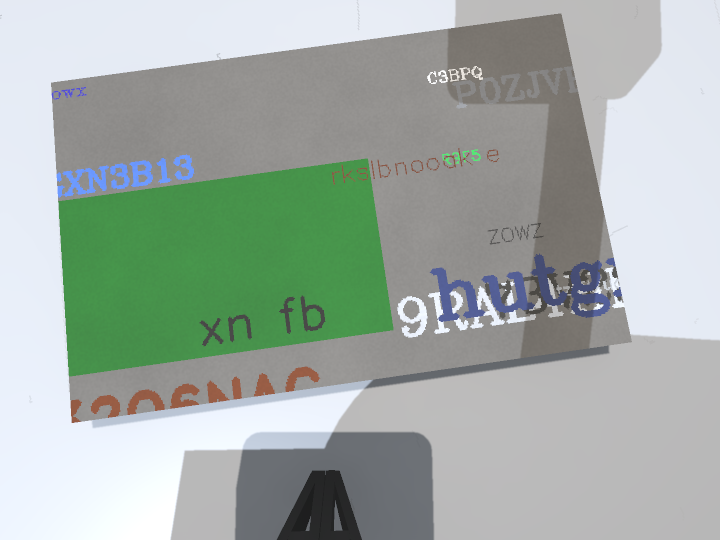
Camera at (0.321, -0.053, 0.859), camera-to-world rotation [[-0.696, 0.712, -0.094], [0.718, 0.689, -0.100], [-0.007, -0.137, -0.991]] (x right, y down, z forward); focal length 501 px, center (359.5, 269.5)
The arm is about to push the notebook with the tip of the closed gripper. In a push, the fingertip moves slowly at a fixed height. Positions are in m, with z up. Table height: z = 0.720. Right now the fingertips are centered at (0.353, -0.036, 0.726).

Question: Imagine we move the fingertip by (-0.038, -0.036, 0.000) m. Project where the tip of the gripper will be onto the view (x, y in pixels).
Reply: (330, 272)

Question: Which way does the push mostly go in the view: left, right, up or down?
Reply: up

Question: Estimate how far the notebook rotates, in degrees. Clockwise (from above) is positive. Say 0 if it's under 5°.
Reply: 0

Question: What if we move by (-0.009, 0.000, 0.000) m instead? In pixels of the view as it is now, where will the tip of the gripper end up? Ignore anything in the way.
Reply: (351, 451)
